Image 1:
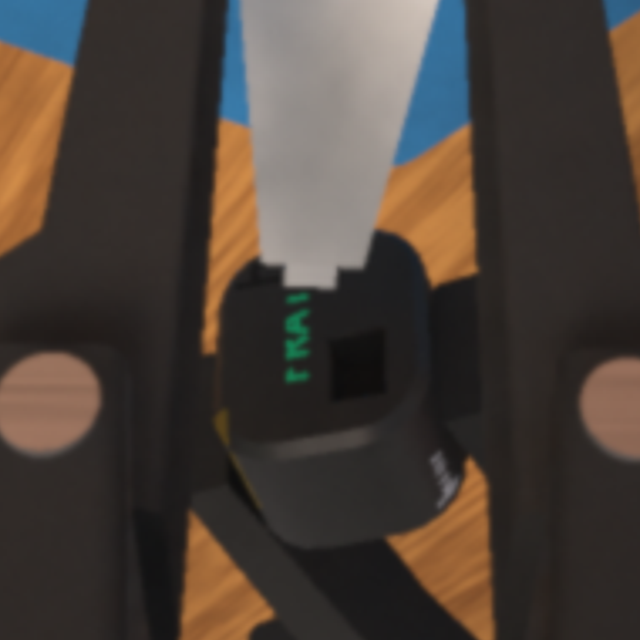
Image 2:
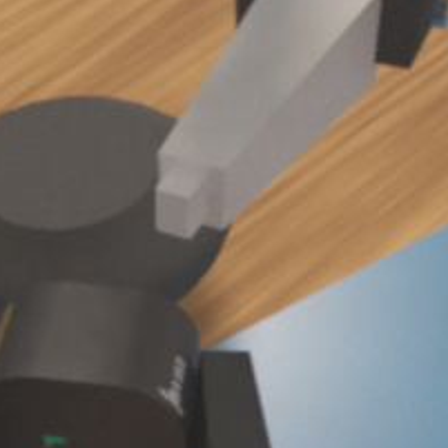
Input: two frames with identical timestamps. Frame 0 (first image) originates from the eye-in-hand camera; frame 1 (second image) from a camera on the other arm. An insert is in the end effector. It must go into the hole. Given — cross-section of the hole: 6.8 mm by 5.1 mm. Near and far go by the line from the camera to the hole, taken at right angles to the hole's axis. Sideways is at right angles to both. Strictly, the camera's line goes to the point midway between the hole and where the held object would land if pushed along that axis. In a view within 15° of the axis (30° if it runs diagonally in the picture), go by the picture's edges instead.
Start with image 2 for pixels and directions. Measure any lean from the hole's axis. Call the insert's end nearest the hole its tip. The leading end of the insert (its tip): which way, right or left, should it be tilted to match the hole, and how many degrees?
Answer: Right, 18°
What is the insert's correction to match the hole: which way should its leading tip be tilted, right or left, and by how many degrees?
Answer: Right, 18 degrees
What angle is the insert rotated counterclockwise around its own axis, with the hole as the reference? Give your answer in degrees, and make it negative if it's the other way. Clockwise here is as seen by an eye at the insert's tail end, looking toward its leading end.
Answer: -2
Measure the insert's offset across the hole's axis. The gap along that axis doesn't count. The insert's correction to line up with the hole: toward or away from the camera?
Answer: Away
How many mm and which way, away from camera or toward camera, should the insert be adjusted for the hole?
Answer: 3.5 mm away from the camera.
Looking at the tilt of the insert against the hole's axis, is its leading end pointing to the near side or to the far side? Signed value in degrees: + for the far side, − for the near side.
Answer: +6
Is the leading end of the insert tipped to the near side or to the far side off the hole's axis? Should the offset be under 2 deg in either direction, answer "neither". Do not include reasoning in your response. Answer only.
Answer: far side
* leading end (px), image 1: (310, 258)
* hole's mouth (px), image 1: (356, 364)
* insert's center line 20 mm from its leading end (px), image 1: (323, 106)
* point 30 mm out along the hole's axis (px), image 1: (262, 153)
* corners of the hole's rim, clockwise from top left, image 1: (330, 338), (382, 328), (384, 391), (330, 400)
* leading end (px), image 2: (172, 214)
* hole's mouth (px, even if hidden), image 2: (137, 343)
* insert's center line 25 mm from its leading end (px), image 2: (258, 108)
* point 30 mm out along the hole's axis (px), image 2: (169, 191)
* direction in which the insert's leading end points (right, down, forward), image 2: [-0.47, 0.63, -0.62]
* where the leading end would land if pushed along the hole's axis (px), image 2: (150, 319)
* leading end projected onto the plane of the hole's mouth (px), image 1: (370, 393)
